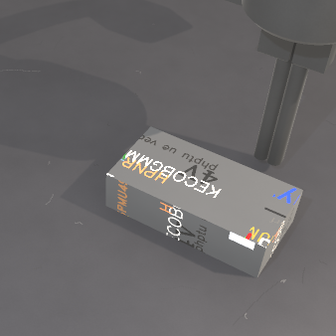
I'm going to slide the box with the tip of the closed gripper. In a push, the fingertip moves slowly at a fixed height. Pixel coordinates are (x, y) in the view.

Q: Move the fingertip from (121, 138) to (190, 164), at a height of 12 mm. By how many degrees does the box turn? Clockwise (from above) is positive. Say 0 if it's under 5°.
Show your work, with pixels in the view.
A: In the view, it goes mostly right.
The center of mass is at (201, 198).
The push's line passes above the center of mass.
Pushing right, above the center of mass, turns it clockwise.
Answer: 18
